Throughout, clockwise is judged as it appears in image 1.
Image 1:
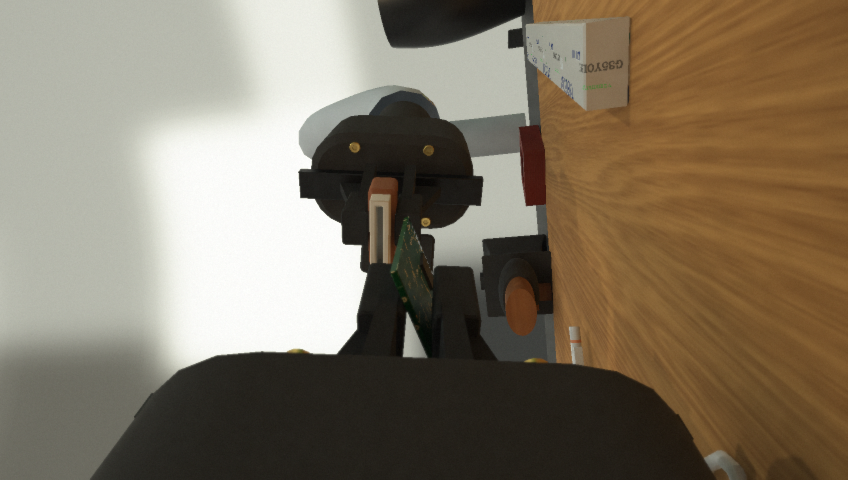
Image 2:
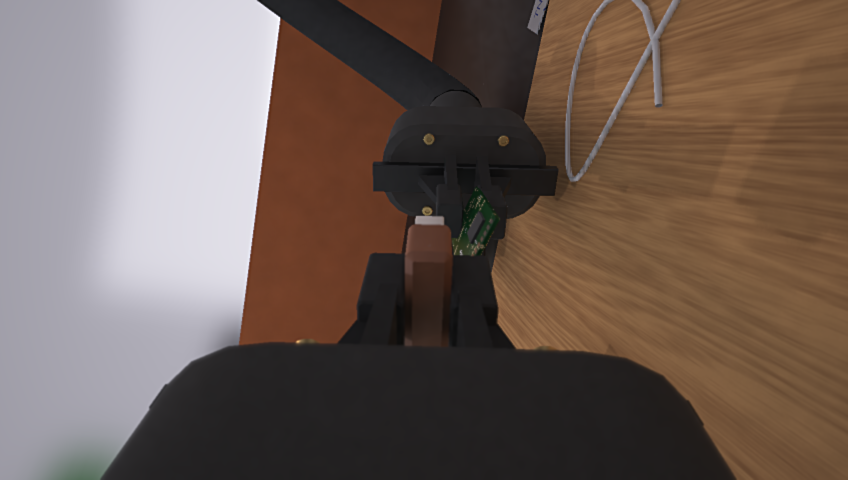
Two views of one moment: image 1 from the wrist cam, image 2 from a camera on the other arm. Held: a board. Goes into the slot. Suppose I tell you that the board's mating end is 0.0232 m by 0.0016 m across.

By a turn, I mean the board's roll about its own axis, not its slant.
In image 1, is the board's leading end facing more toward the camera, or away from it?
Away

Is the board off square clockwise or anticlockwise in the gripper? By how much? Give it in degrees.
24° anticlockwise
